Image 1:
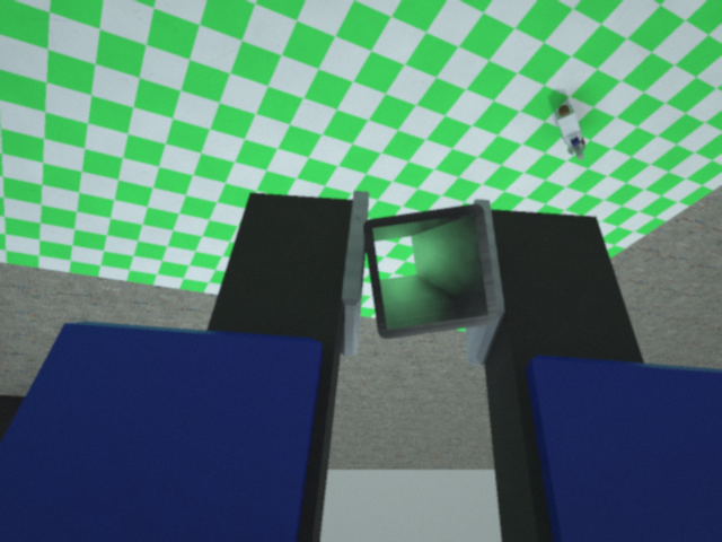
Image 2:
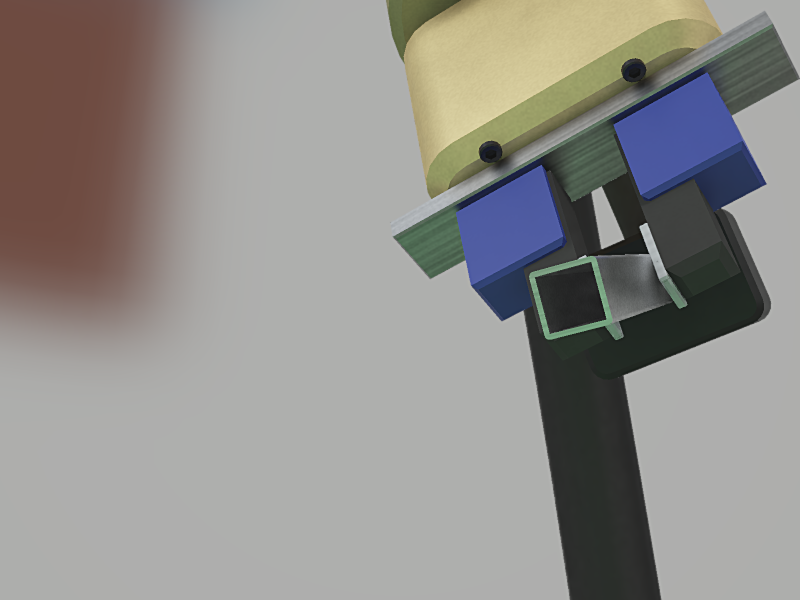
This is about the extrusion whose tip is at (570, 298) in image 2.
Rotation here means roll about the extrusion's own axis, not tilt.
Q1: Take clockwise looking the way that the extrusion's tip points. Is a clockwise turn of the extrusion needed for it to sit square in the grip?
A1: Yes
